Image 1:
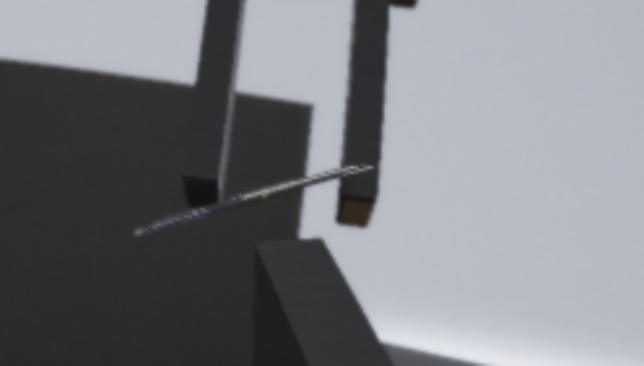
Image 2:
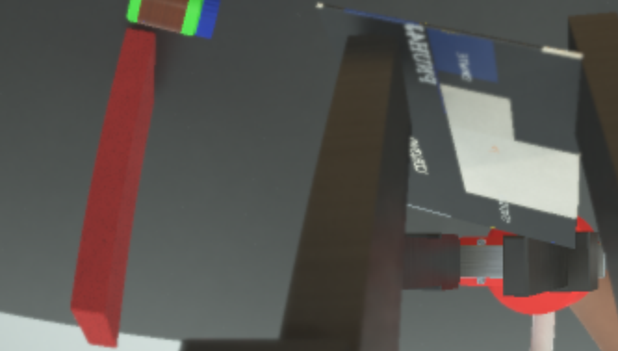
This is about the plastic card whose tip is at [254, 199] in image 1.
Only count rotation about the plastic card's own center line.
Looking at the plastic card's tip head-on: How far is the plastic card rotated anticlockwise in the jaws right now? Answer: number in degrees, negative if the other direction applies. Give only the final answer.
22
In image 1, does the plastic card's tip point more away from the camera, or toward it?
Toward
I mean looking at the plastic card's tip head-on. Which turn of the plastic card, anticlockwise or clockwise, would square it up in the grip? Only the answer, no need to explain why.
Clockwise
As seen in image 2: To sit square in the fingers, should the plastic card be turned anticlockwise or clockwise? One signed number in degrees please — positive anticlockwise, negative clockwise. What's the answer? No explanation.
22
